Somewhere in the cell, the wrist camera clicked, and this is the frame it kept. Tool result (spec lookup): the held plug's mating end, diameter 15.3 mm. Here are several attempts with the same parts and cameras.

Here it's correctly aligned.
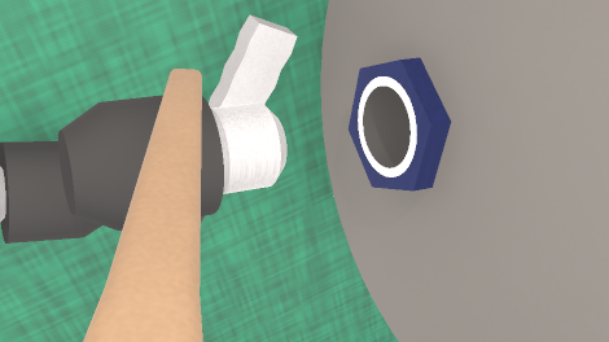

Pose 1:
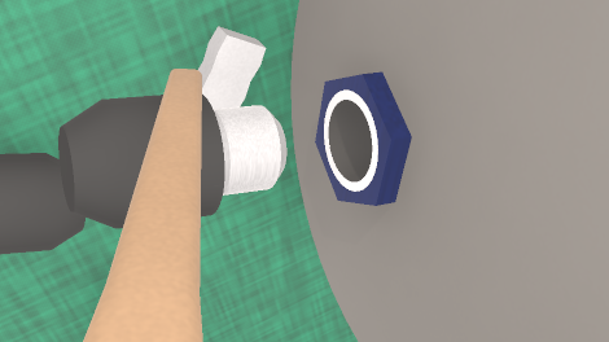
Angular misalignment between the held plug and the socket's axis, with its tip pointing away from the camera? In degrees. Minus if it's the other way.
1

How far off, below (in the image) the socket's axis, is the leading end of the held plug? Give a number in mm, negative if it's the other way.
-1.1

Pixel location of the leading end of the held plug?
[273, 146]

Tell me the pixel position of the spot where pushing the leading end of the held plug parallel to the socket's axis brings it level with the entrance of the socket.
[352, 135]
